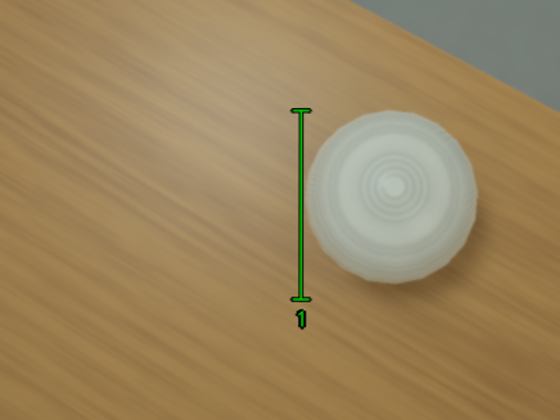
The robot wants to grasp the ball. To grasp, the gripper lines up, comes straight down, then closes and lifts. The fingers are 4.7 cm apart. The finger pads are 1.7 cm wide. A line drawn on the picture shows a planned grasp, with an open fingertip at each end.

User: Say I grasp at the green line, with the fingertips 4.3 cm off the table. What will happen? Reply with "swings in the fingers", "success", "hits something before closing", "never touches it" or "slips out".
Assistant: never touches it
